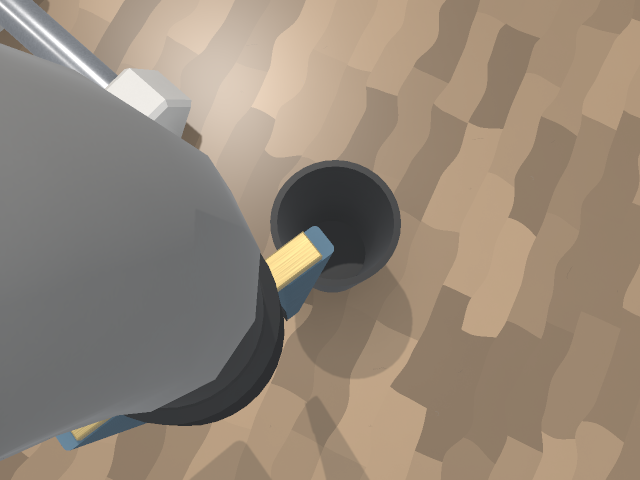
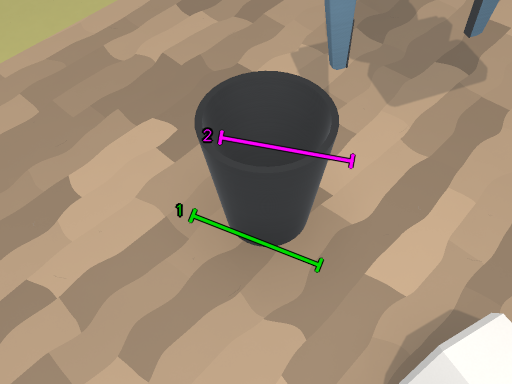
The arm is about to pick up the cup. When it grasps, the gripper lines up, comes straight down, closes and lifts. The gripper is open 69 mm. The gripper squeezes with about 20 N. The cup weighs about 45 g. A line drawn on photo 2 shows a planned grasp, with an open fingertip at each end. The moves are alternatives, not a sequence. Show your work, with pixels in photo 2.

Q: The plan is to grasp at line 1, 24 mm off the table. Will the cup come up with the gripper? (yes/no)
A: Open fingertips: [192, 215] and [319, 265]
Way in: clear.
The fingers overlap it by 50 mm from their tips.
They only catch its edge, so the first finger pushes it aside.
Answer: no

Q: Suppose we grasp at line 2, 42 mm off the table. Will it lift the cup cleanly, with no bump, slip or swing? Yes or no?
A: Open fingertips: [220, 137] and [351, 161]
Way in: a finger hits the cup at [216, 88].
Answer: No
